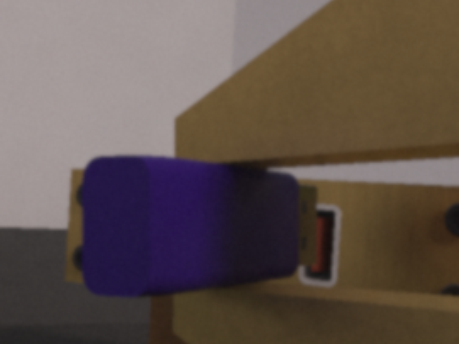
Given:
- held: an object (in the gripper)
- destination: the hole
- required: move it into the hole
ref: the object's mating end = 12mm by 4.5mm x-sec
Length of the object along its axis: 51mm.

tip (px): x=303, y=225
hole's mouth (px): x=319, y=245
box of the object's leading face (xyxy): [289, 185, 317, 264]
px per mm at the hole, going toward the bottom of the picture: 5.6
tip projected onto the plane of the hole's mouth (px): x=351, y=225
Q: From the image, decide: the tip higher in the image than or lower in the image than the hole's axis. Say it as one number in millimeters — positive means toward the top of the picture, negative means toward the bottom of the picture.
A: 3.4
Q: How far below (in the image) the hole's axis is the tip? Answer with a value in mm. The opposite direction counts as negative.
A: -3.4
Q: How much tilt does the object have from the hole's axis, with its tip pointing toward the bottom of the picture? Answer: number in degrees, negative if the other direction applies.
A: -0.1
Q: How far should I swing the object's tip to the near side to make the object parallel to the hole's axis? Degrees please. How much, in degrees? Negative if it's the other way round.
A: 0.5
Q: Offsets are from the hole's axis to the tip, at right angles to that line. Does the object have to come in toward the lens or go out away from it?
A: out
